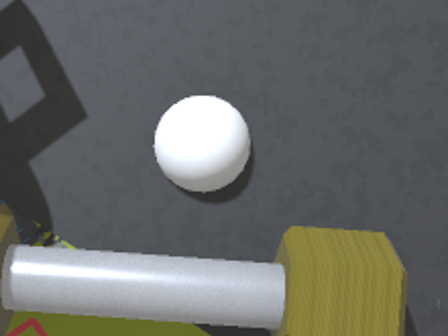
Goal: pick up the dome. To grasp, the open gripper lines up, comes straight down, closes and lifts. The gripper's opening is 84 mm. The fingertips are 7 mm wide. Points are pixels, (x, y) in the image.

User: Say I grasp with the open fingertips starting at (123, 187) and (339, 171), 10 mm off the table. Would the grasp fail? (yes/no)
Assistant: yes
